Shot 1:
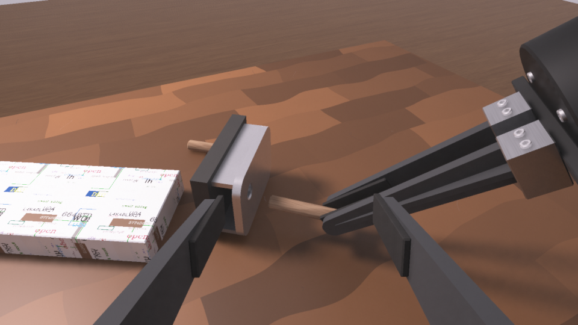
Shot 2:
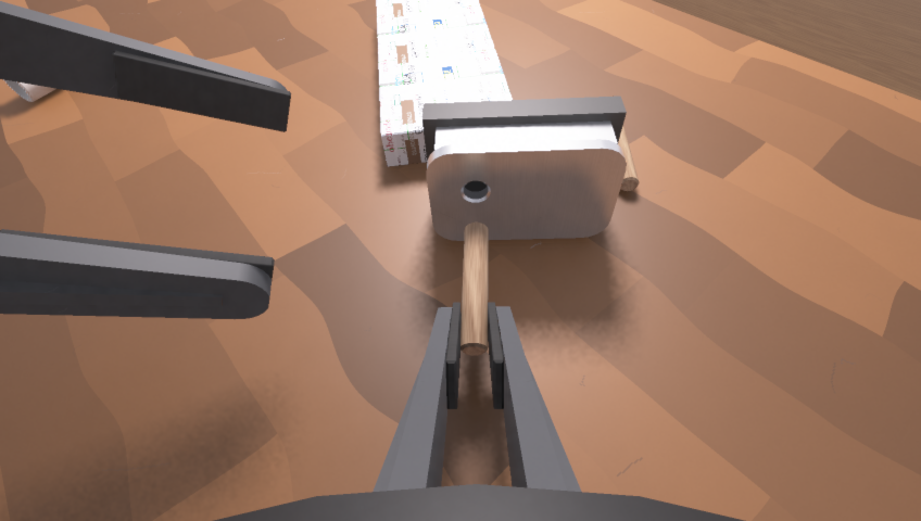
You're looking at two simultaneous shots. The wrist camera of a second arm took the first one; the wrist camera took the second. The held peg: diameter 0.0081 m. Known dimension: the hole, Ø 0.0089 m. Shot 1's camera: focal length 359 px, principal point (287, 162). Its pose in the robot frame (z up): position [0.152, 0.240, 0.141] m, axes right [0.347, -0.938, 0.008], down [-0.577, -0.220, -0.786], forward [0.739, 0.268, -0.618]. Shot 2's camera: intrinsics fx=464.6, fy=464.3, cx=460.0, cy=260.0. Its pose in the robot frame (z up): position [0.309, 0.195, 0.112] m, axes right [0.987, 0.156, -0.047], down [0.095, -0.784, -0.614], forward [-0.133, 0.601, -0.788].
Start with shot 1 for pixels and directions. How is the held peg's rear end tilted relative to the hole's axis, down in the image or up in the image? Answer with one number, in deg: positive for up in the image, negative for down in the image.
-4
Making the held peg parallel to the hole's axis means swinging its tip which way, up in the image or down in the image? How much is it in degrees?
Down, 4 degrees
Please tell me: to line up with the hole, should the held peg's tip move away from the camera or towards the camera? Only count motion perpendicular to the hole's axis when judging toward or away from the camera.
Towards
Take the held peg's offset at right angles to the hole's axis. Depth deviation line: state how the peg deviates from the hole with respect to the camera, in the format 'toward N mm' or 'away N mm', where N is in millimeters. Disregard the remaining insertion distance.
away 4.2 mm
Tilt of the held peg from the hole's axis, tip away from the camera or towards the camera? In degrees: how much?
Towards, 1 degree
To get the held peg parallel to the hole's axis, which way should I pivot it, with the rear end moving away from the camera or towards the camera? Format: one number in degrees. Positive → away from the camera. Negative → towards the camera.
-1
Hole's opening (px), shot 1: (250, 191)
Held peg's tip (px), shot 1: (269, 201)
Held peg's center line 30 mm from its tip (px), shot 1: (319, 212)
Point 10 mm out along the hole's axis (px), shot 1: (266, 193)
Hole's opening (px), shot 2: (475, 191)
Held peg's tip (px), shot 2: (476, 228)
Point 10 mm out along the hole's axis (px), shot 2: (476, 212)
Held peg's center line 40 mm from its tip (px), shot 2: (474, 333)
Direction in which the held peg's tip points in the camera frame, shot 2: [0.04, -0.82, 0.56]
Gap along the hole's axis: 11.7 mm
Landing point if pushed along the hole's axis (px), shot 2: (475, 204)
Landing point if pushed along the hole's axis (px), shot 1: (250, 198)
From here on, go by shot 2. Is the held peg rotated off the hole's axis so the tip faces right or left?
Right
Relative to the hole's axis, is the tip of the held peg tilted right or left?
Right
